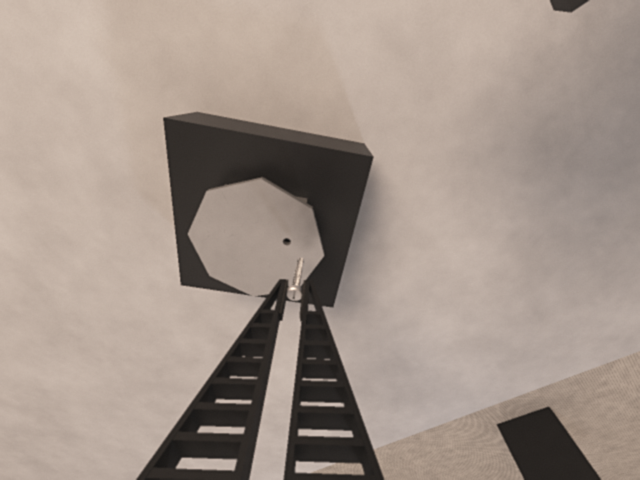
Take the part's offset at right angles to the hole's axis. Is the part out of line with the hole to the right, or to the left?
right
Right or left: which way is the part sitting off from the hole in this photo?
right
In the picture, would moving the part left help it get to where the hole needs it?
Yes
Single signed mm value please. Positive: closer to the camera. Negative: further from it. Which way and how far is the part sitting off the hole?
-5.1
